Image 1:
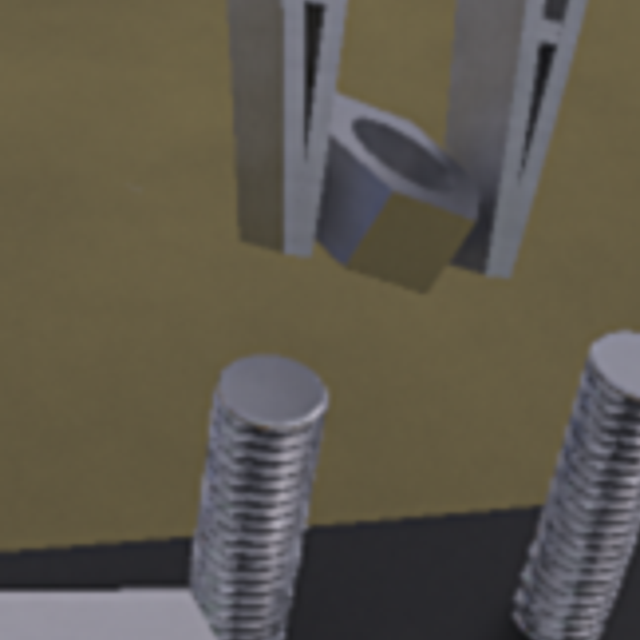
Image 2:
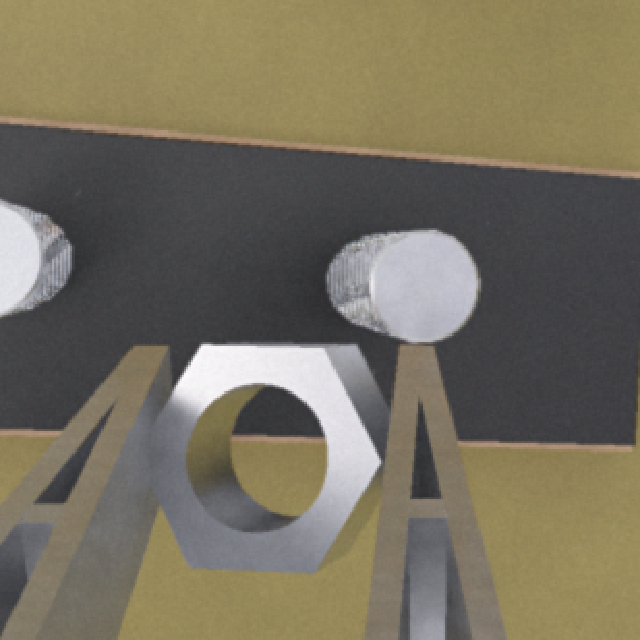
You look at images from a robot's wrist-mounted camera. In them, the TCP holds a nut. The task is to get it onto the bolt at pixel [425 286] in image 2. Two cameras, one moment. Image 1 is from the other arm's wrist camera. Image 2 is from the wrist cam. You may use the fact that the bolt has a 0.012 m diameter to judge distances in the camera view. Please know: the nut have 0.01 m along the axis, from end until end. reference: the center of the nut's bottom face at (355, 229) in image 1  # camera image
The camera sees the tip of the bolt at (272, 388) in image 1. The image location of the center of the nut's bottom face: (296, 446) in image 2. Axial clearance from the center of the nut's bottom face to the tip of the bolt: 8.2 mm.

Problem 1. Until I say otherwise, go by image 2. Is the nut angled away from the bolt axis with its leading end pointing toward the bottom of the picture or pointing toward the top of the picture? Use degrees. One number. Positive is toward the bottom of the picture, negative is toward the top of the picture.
2
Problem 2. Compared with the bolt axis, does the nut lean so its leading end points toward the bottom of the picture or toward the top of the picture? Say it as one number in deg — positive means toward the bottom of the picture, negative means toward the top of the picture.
2
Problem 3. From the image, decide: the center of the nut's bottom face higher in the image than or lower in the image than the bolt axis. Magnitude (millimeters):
lower, 14.8 mm
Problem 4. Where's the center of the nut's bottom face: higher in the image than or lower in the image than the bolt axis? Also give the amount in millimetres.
lower, 14.8 mm
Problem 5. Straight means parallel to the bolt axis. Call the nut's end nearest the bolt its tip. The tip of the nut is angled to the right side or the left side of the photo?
It is angled to the right side.
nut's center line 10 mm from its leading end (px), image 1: (402, 156)
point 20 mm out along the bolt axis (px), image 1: (295, 224)
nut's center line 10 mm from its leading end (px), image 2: (258, 457)
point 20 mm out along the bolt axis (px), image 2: (464, 289)
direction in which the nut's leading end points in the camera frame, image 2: [0.11, 0.11, 0.99]
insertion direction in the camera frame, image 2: [-0.30, 0.08, 0.95]
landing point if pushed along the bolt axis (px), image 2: (289, 435)
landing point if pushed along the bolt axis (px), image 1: (345, 291)
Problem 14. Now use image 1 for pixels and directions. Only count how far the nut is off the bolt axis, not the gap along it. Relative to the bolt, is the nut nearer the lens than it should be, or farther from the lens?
Farther
